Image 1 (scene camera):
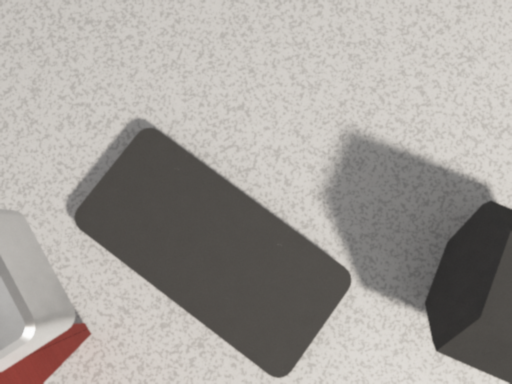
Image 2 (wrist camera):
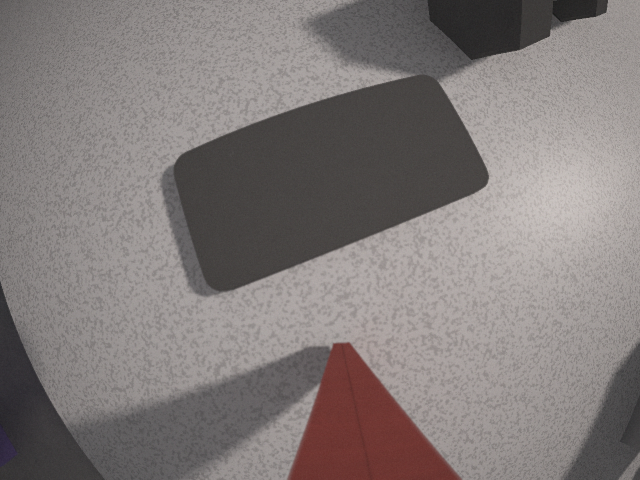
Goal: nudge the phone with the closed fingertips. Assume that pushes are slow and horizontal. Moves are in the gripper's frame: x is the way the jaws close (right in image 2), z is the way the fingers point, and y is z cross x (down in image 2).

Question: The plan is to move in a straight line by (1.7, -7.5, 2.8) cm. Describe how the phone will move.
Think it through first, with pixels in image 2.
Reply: The push goes from (340, 353) to (372, 163).
In image 2, it goes mostly up.
The center of mass is at (335, 168).
The push's line passes right of the center of mass.
Pushing up, right of the center of mass, turns it counterclockwise.
Answer: It slides, and turns counterclockwise by about 25° (seen from above).
